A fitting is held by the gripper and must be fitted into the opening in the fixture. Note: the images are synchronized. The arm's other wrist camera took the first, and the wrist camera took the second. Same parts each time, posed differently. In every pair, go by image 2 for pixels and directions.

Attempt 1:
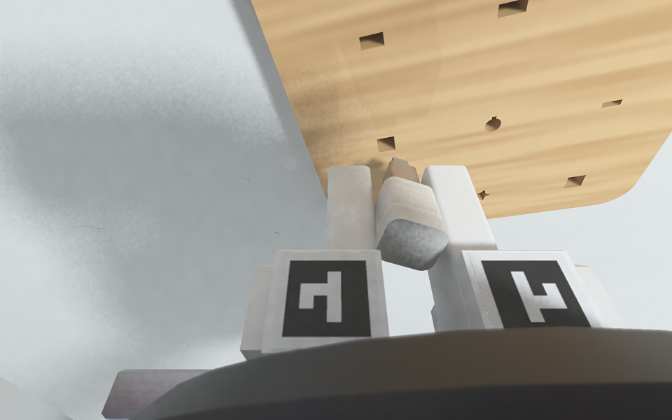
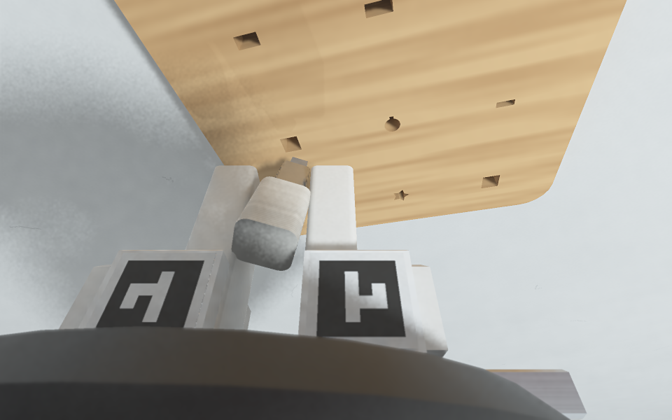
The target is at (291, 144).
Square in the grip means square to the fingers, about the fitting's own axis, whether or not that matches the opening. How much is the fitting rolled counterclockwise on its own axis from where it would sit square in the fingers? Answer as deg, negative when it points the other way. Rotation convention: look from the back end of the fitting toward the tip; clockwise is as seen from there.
-16
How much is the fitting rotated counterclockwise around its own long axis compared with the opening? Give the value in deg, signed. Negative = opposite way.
-28
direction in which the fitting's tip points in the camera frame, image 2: [0.09, -0.53, 0.84]

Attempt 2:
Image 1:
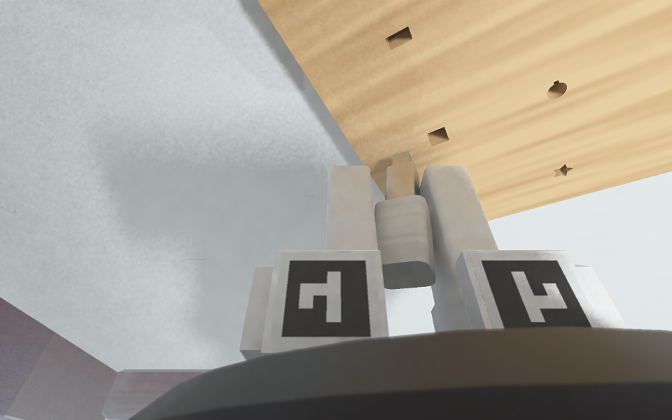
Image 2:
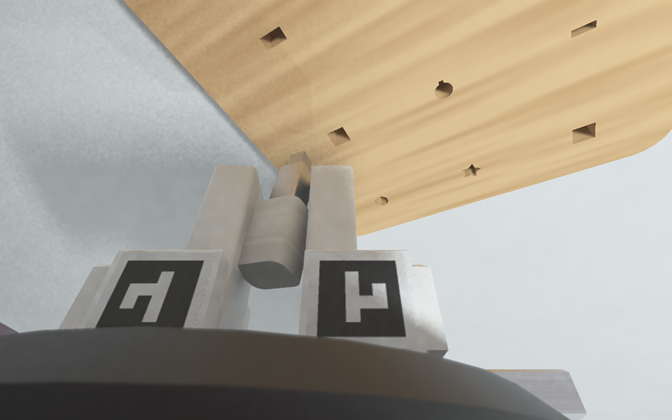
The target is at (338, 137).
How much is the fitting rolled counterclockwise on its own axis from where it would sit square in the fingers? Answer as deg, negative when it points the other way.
24
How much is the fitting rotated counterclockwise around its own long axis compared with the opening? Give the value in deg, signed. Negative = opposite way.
-5
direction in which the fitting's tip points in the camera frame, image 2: [0.13, -0.76, 0.63]

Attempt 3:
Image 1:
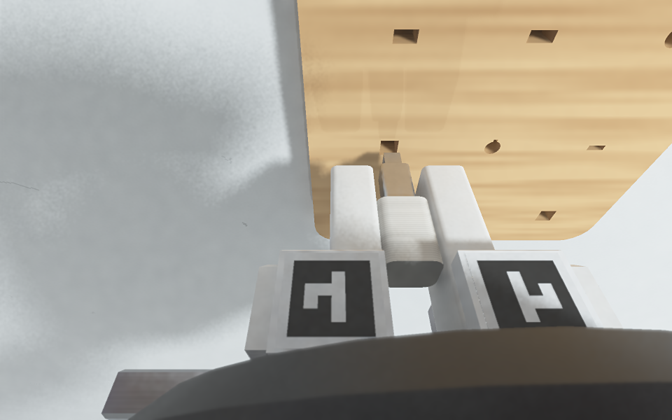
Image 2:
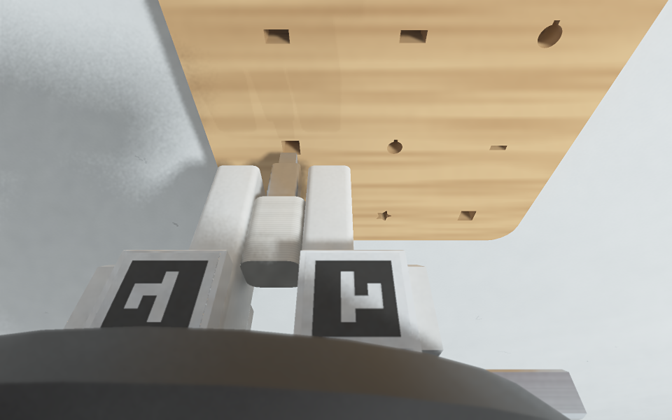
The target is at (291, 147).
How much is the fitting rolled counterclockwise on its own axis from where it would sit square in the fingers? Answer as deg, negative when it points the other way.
0
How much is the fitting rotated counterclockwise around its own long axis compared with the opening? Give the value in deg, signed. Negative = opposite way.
0
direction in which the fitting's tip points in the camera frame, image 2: [0.00, -0.75, 0.66]
